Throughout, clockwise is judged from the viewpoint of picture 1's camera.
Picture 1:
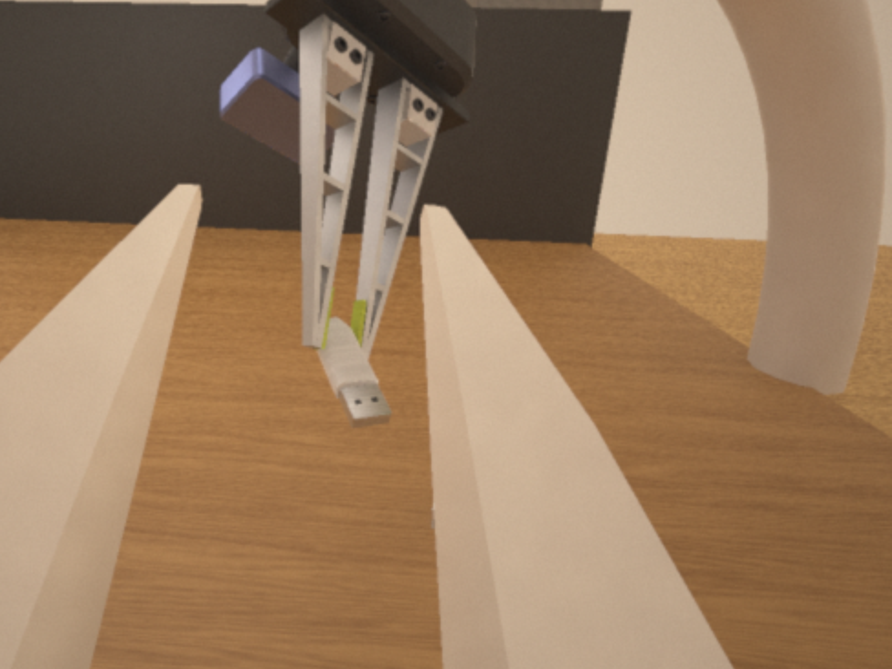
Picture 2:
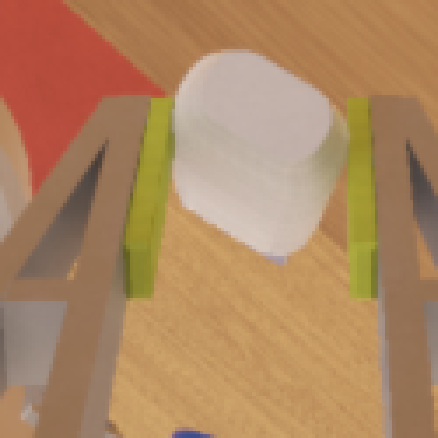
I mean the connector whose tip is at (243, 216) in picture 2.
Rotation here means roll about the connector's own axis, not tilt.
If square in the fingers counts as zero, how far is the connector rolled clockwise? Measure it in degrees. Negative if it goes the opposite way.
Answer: -31
